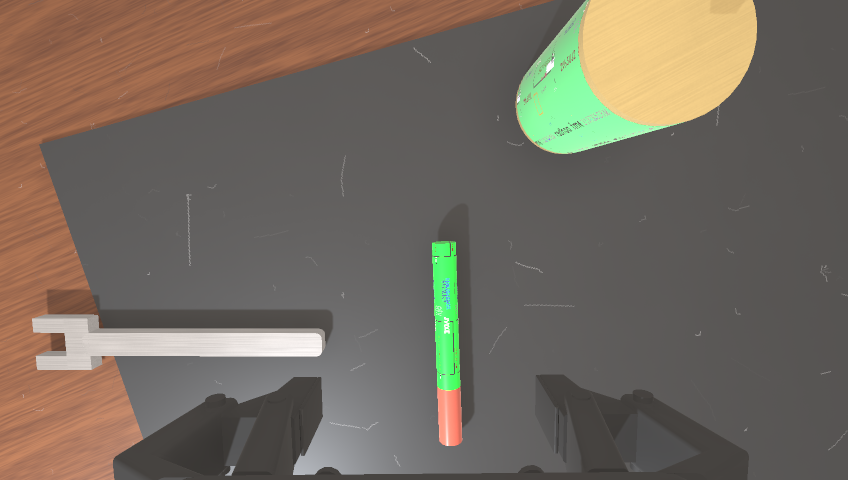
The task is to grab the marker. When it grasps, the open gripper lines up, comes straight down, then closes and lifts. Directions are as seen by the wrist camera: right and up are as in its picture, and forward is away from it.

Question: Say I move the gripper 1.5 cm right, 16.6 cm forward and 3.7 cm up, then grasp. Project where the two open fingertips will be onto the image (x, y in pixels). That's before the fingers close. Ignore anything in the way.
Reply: [402, 253] and [493, 252]

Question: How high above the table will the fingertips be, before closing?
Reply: 0.4 cm

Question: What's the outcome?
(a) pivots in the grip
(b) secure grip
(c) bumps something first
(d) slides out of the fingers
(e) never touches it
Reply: b

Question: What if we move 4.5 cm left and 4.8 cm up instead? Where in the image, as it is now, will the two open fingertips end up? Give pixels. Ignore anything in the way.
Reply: [169, 231] and [381, 228]

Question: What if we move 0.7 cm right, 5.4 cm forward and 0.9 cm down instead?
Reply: [370, 370] and [518, 368]
